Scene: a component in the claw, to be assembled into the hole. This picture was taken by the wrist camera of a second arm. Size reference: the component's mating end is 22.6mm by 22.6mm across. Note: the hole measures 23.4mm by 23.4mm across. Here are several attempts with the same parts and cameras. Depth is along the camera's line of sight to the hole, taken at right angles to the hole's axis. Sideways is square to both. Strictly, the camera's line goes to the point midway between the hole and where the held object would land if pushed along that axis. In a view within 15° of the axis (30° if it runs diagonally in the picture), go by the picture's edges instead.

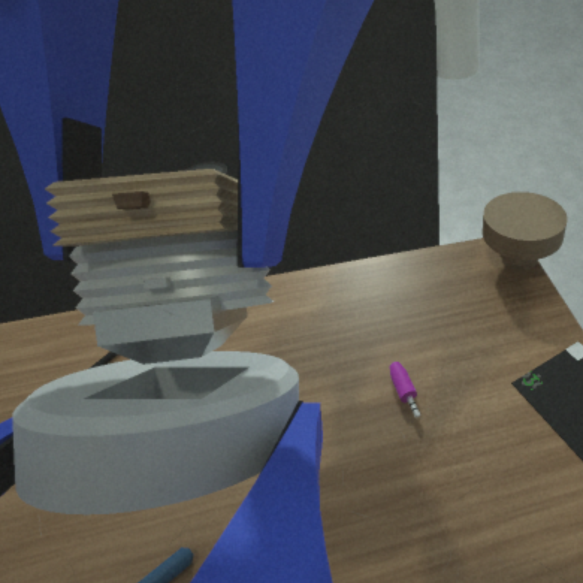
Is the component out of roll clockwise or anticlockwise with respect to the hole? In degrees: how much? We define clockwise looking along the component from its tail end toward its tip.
anticlockwise, 6 degrees

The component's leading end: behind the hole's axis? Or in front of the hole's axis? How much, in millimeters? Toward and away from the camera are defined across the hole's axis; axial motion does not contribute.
behind, 3 mm

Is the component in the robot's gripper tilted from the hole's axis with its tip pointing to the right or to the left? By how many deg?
right, 5 degrees

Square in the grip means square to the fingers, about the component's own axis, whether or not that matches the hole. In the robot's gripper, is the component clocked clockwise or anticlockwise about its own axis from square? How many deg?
anticlockwise, 11 degrees

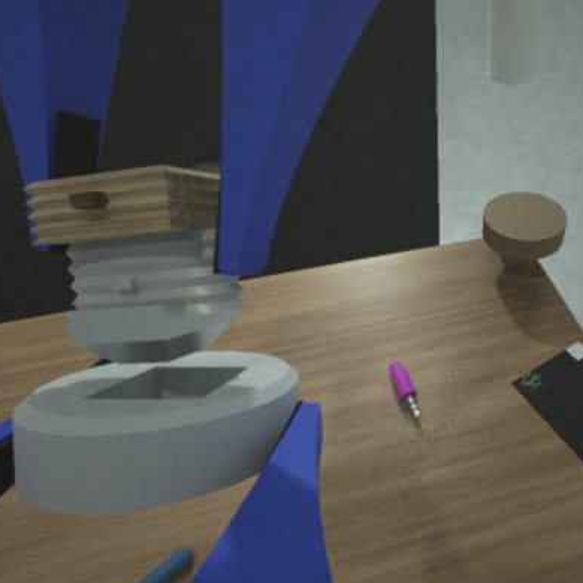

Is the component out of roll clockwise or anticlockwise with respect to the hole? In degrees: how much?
clockwise, 11 degrees

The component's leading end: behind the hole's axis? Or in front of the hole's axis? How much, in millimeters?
behind, 2 mm

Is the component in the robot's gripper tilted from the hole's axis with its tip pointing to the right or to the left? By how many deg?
right, 5 degrees

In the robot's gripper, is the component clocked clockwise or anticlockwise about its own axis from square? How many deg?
anticlockwise, 1 degree

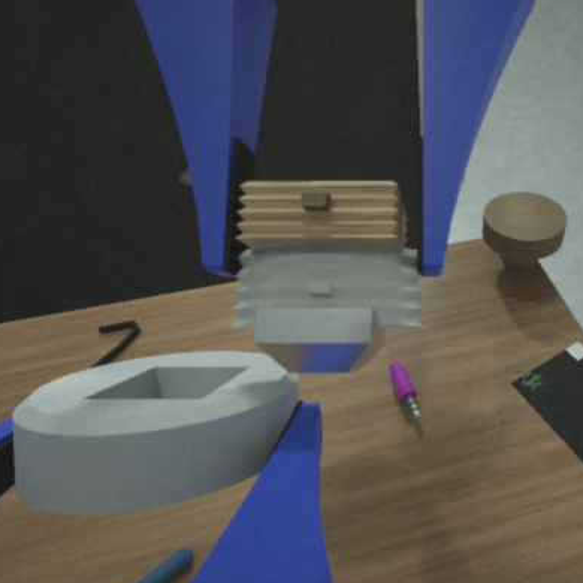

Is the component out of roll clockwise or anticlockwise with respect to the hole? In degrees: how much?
0 degrees

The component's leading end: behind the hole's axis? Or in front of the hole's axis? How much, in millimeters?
in front, 15 mm

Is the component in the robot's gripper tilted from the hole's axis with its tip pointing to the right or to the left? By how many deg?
left, 5 degrees

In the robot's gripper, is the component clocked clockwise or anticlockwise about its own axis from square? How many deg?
0 degrees
